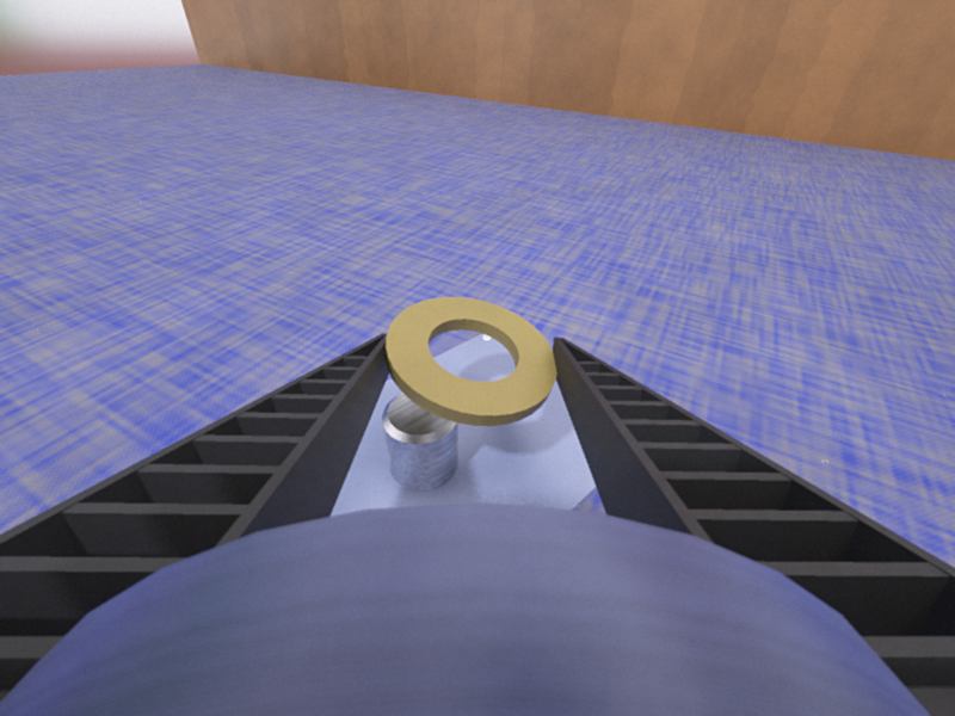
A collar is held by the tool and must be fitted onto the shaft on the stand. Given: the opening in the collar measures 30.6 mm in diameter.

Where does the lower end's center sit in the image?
(471, 359)
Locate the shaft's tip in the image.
(420, 410)
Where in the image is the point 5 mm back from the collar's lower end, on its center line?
(474, 348)
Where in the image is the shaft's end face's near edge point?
(419, 434)
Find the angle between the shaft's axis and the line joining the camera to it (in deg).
44°
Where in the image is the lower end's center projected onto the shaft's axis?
(417, 377)
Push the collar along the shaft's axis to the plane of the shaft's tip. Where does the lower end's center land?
(470, 391)
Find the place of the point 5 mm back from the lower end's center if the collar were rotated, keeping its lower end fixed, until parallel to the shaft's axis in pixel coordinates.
(471, 347)
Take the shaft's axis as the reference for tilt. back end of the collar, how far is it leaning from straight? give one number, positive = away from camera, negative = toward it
-4°
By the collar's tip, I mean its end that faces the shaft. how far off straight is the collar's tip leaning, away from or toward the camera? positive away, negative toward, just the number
+4°
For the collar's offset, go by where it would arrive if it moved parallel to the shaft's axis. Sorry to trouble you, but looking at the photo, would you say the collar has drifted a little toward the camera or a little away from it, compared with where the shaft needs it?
away
